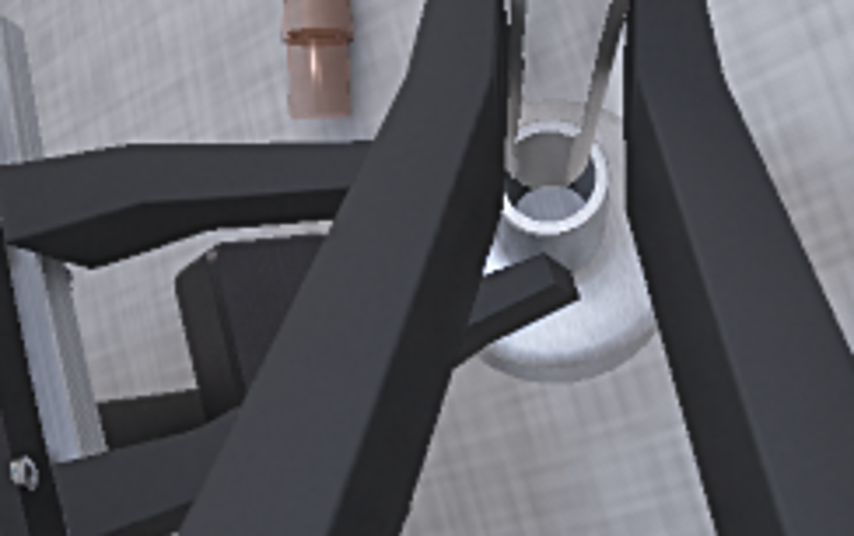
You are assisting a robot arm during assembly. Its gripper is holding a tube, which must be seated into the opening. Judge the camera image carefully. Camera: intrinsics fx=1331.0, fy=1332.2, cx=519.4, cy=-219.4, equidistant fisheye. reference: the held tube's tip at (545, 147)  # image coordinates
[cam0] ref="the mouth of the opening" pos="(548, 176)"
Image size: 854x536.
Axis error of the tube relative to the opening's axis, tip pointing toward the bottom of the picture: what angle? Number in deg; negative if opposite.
5
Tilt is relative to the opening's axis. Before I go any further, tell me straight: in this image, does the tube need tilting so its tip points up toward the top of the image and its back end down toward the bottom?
Yes
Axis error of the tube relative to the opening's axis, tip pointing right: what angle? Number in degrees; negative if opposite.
-4
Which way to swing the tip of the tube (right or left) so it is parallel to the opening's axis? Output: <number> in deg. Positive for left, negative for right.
-4
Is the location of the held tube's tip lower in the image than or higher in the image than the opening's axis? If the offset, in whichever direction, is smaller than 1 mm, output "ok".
Lower
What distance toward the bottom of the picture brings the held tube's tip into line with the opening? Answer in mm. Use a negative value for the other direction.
-4
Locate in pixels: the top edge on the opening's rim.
(548, 131)
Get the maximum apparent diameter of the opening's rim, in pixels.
95 px
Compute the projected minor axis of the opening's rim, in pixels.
91 px
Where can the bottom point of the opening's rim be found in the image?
(549, 222)
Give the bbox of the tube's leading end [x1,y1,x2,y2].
[499, 105, 590, 190]
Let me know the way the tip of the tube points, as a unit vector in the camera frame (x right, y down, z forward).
[-0.04, 0.58, 0.81]
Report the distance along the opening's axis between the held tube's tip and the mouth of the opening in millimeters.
Unclear from nearly end-on: probably 13 to 31 mm. A side view would settle it.
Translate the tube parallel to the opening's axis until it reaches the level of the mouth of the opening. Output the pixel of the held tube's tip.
(549, 203)
